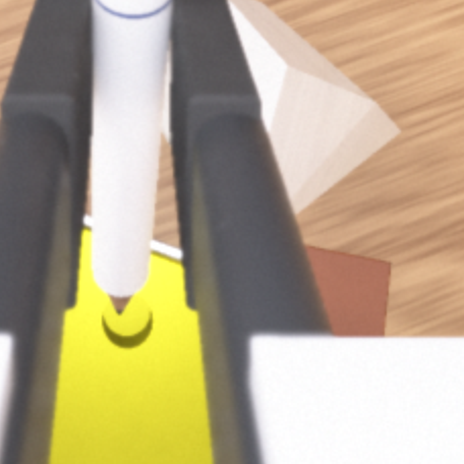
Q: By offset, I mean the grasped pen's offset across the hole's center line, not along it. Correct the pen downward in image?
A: Yes
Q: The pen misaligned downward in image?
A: No
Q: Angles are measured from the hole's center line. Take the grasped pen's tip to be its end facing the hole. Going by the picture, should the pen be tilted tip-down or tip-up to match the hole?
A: tip-up
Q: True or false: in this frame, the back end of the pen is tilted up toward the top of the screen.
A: True
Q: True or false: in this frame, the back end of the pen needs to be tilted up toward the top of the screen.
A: False
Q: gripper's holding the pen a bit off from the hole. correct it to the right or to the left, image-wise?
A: to the right
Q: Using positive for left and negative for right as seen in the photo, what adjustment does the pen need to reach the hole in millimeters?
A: -1.9 mm
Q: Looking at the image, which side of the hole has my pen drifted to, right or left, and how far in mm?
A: Left, 1.9 mm
